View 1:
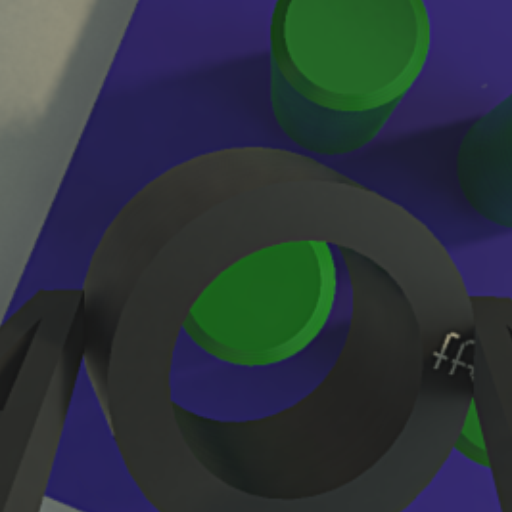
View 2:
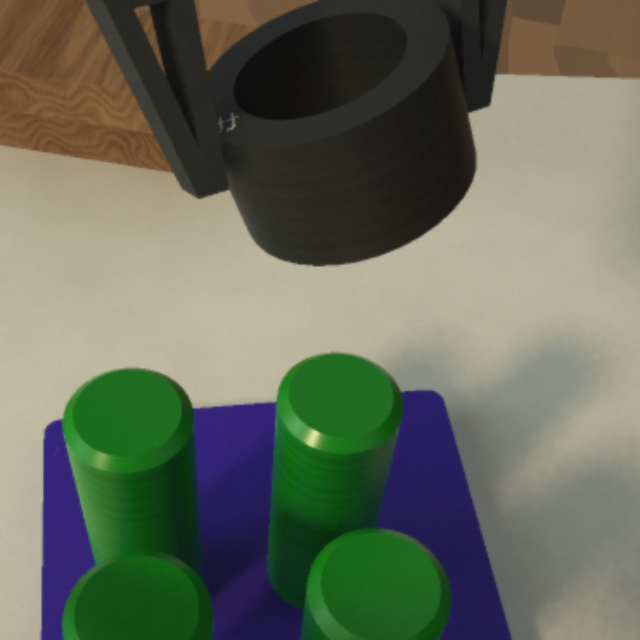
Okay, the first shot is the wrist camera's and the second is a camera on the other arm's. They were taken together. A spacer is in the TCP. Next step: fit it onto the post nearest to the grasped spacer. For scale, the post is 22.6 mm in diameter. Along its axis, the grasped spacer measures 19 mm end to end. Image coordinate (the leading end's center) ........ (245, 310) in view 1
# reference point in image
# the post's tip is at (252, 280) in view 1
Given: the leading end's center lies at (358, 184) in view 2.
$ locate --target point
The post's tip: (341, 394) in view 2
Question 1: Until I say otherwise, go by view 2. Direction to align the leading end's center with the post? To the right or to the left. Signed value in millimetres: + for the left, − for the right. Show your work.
Leading end at (358, 184), post at (341, 394)
Gap along the axis ≈ 45.0 mm
Pushed straight on, it lands at (332, 382)
Its miss has a component of 10.5 px to the left
Scale that way ≈ 5.66 px/mm
Offset = 10.5 / 5.66 = 1.9 mm
Final answer: -1.9
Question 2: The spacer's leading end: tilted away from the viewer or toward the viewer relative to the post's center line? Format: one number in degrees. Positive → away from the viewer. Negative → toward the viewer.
-2
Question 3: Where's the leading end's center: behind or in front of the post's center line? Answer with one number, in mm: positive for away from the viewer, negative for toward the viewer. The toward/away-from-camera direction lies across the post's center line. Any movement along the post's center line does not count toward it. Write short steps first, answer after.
Leading end at (358, 184), post at (341, 394)
Gap along the axis ≈ 45.0 mm
Pushed straight on, it lands at (332, 382)
Its miss has a component of 10.7 px away from the viewer
Scale that way ≈ 4.45 px/mm
Offset = 10.7 / 4.45 = 2.4 mm
Final answer: 2.4
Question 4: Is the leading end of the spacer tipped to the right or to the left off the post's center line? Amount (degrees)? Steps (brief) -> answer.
Leading end at (358, 184)
10 mm back along its center line: (338, 125)
If it were straight, that would be at (365, 126)
The difference has a component of 27.3 px to the left
At about 7.53 px/mm, that's 27.3 / 7.53 = 3.6 mm
Its tail end leans asin(3.6 / 10) = 21° that way, so its leading end points to the right
Final answer: Right, 21°
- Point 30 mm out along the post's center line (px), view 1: (247, 280)
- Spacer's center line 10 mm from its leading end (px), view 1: (271, 339)
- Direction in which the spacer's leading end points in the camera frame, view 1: [-0.26, -0.07, 0.96]
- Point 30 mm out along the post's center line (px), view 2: (358, 274)
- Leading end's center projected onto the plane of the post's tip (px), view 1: (252, 303)
